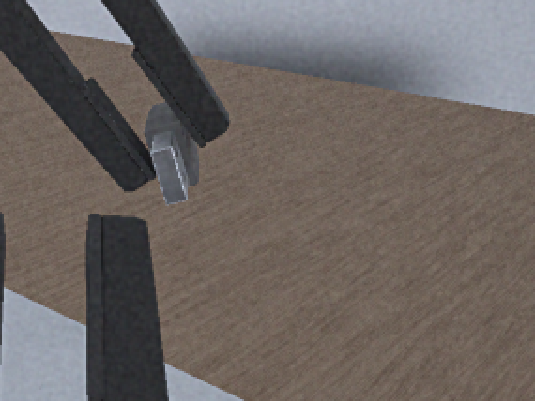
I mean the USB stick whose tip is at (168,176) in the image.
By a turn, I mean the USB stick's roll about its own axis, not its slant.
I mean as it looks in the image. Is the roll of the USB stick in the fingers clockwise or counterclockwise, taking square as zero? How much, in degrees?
Clockwise, 20°
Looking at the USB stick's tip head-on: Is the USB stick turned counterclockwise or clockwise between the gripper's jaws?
Clockwise
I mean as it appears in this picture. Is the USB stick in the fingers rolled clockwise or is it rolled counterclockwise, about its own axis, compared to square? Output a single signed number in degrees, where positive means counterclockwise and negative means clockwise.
-20
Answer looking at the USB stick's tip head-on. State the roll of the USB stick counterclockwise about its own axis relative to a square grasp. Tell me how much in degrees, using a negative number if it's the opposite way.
-20
